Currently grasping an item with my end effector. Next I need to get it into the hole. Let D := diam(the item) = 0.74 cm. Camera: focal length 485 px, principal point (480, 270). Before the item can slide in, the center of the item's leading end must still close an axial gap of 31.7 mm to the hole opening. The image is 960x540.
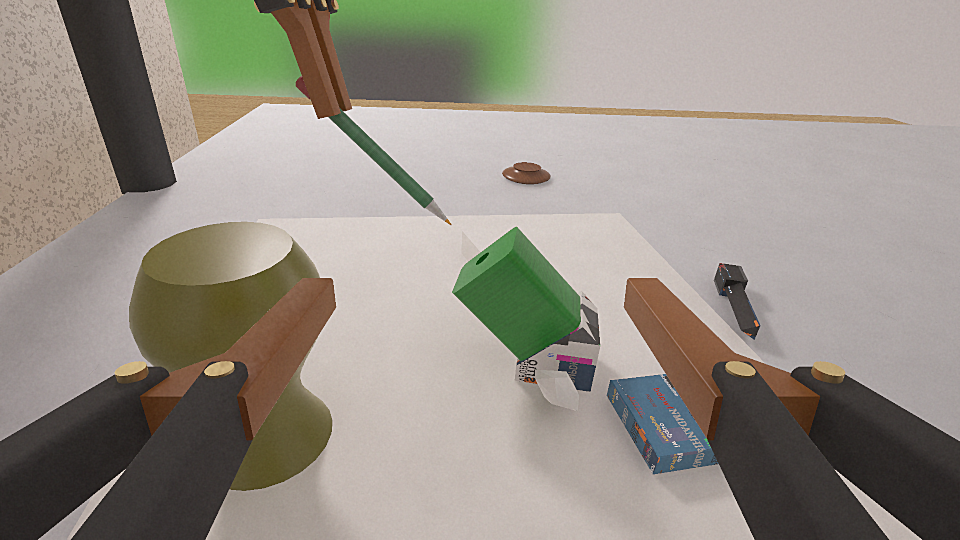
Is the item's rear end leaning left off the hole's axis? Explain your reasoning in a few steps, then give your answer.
Leading end at (451, 225)
50 mm back along its center line: (380, 157)
If it were straight, that would be at (383, 154)
The difference has a component of 4.7 px left
At about 1.96 px/mm, that's 4.7 / 1.96 = 2.4 mm
Its rear end leans asin(2.4 / 50) = 3° that way, so its leading end points right
So: yes
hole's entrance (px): (482, 258)
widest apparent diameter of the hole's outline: 18 px
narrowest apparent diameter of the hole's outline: 5 px
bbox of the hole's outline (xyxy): [475, 252, 489, 264]
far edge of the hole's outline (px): (480, 257)
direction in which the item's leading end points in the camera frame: [0.71, 0.67, 0.22]
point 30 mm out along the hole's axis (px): (448, 222)
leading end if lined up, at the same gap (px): (446, 220)
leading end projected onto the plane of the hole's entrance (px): (490, 266)
